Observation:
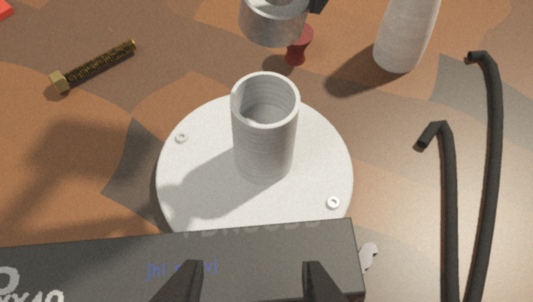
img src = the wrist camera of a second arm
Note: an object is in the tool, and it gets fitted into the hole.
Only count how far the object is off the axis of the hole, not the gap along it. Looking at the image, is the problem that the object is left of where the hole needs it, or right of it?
It's right of it.

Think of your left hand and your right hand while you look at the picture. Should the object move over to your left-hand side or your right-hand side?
It should move over to the left-hand side.

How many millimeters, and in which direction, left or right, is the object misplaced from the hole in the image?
1.4 mm, right

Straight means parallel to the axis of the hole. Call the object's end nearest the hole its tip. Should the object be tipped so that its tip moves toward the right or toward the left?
Its tip should move toward the right.

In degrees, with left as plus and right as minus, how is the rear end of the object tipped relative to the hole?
-7.6°

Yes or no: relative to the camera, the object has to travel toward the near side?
Yes

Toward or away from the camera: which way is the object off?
Away from the camera
